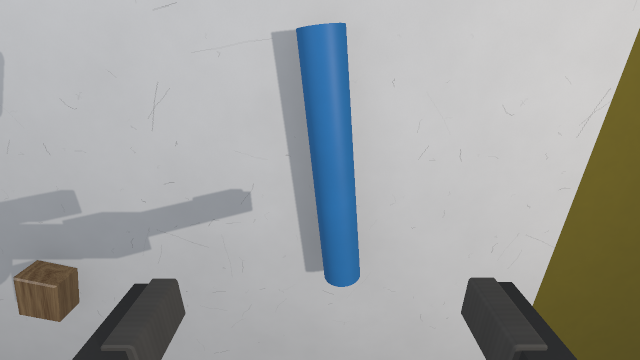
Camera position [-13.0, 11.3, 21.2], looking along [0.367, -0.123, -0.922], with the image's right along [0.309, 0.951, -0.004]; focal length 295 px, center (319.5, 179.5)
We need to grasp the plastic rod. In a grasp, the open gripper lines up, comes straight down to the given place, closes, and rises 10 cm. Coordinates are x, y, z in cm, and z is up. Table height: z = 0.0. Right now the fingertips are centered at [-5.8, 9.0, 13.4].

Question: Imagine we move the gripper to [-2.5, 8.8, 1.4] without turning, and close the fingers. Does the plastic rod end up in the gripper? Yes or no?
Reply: Yes

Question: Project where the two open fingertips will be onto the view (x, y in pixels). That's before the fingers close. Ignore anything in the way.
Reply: [268, 210] and [396, 210]

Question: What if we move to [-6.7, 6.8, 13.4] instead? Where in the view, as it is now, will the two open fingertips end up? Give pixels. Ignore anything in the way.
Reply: [113, 292] and [396, 291]

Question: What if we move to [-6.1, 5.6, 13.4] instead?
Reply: [91, 311] and [364, 310]

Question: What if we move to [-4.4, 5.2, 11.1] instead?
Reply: [142, 302] and [359, 301]

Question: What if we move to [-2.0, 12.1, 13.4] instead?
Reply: [303, 350] and [559, 350]

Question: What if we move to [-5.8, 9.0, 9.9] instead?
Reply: [215, 239] and [429, 238]

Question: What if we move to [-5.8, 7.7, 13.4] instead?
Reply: [147, 303] and [425, 303]

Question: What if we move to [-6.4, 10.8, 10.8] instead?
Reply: [240, 228] and [477, 227]
